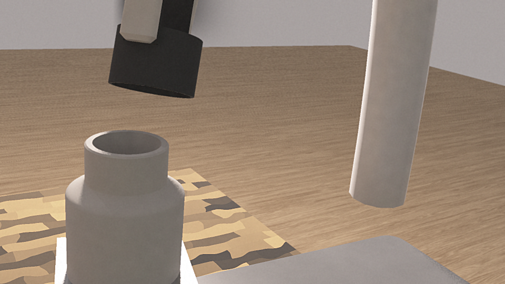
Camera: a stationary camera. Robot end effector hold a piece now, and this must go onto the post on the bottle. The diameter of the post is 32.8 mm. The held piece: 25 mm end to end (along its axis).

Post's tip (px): (127, 142)
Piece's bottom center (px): (151, 90)
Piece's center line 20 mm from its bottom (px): (158, 45)
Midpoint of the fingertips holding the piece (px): (155, 52)
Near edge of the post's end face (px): (126, 156)
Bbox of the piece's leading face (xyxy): [107, 81, 193, 98]
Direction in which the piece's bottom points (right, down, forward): [-0.16, 0.99, -0.02]
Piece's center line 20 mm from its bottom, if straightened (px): (153, 45)
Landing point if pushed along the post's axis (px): (150, 122)
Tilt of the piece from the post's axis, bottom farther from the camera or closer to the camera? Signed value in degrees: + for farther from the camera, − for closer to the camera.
-19
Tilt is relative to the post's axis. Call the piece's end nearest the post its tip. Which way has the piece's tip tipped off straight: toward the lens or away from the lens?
Toward the lens, by 19°.
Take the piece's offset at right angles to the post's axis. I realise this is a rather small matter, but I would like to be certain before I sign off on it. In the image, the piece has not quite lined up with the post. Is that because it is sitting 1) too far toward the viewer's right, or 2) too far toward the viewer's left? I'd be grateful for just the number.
1
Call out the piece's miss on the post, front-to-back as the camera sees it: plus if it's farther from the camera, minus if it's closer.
+27.3 mm
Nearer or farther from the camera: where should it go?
nearer
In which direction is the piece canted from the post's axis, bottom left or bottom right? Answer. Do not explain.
Left
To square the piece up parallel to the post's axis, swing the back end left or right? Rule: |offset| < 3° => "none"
Left
